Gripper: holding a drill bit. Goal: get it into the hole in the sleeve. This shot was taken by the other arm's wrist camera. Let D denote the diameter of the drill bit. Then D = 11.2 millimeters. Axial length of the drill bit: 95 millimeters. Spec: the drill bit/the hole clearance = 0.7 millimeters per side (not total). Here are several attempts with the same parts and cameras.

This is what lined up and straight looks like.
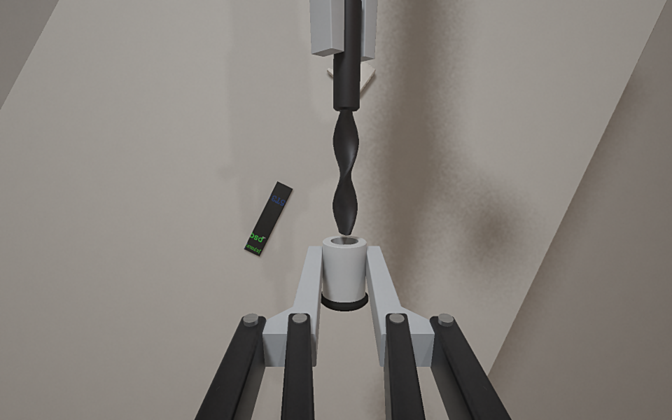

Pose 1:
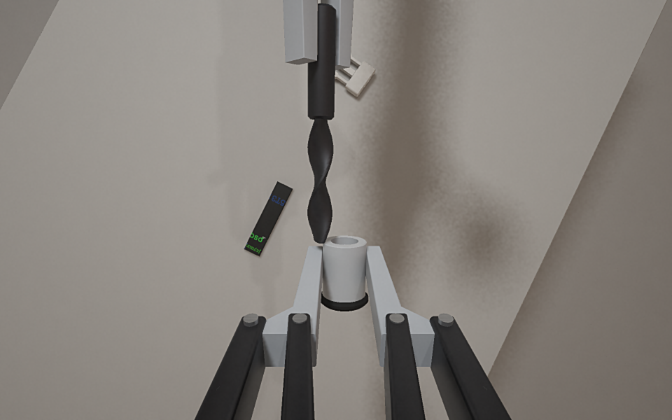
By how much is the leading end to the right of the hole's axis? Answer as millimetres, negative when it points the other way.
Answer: -11

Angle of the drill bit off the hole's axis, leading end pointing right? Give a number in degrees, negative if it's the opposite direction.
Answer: -1

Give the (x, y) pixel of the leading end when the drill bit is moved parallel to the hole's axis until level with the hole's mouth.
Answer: (319, 240)

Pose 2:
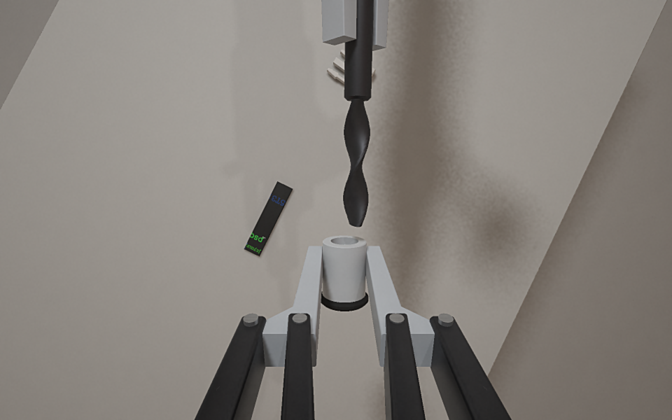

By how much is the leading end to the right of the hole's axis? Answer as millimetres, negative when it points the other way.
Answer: 5

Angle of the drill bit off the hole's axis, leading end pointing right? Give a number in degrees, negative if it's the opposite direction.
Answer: 0

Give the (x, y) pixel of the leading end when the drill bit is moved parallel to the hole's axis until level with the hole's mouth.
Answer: (354, 241)

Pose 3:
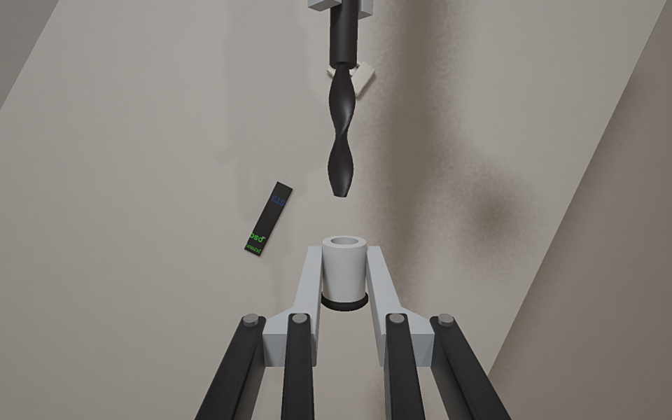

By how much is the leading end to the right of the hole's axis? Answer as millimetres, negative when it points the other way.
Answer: -2

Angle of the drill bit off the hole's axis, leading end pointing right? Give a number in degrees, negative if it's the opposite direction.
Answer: -1

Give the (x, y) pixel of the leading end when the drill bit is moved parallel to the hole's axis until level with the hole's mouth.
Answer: (339, 242)

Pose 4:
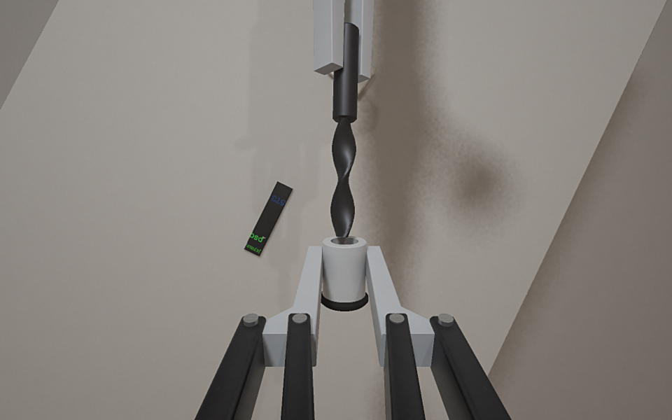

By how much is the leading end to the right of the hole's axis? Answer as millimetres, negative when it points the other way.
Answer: -1

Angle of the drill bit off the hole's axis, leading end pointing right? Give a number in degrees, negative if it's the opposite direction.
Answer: -1

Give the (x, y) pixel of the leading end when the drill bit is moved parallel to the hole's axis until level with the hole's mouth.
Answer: (342, 239)

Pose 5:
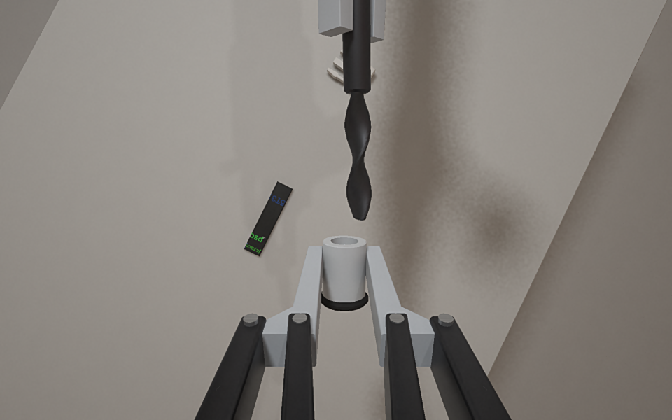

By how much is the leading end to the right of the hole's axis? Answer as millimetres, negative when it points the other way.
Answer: 6

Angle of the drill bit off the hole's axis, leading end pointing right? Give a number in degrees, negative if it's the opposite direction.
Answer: 2

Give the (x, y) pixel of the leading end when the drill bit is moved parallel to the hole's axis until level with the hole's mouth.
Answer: (358, 241)

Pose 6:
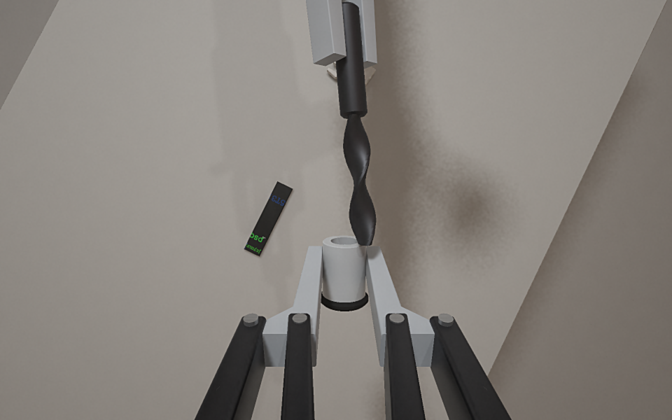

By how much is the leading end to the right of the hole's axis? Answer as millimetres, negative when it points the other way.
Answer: 9

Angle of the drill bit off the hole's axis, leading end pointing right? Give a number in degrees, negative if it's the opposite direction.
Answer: 6

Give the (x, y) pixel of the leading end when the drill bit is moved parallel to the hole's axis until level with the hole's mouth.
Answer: (364, 247)

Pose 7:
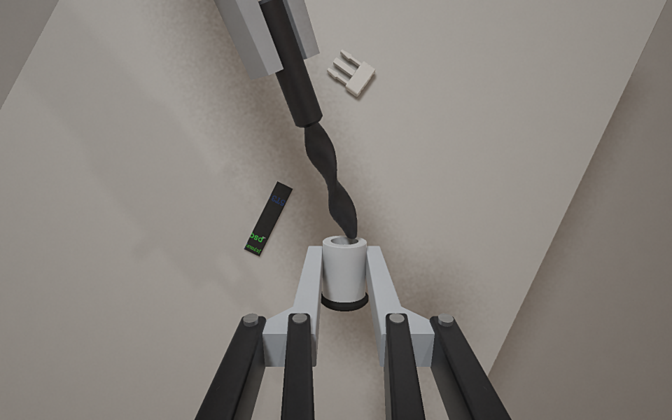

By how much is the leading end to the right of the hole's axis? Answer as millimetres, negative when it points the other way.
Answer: 3

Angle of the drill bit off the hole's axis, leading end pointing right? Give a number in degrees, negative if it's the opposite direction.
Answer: 18

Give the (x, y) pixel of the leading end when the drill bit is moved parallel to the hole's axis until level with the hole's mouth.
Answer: (350, 239)
